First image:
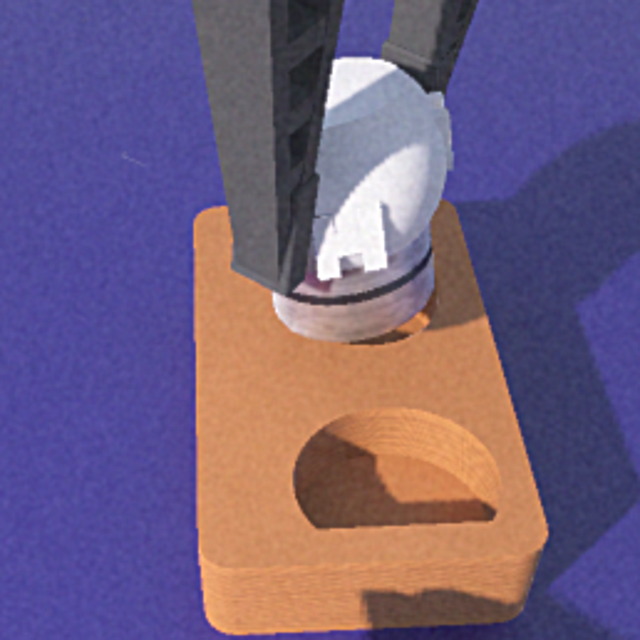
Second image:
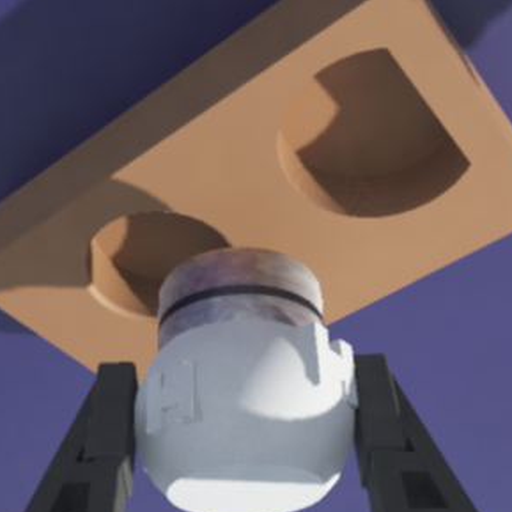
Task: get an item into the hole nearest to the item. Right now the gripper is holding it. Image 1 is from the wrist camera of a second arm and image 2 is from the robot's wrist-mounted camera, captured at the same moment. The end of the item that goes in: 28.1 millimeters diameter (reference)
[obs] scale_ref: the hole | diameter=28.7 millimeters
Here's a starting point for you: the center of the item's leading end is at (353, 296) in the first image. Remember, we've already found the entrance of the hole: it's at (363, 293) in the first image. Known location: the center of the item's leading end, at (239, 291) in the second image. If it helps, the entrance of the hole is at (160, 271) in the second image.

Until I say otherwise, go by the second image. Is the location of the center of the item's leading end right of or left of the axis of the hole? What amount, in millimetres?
Right, 15 mm

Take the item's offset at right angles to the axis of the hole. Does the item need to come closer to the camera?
No.

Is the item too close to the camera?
Yes.

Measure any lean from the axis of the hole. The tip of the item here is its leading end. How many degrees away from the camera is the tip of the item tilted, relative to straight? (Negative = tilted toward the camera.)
-11°

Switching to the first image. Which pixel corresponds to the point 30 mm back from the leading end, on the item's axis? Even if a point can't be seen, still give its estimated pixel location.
(330, 131)

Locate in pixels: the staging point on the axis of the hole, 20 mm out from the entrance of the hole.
(370, 202)

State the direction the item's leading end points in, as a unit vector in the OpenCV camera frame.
[0.21, 0.68, 0.70]

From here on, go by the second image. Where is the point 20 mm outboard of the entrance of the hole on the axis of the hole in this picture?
(154, 351)

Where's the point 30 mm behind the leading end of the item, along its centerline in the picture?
(245, 454)

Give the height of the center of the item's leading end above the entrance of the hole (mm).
12 mm

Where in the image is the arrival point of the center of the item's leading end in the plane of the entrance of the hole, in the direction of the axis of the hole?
(238, 246)

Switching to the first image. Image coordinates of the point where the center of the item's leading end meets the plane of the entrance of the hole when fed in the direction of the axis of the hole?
(350, 348)

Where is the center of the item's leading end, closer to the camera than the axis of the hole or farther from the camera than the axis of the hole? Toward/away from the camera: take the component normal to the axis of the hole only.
Closer

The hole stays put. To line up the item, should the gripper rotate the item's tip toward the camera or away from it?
Rotate the tip 5° away from the camera.

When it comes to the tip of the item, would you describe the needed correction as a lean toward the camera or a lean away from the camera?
Away
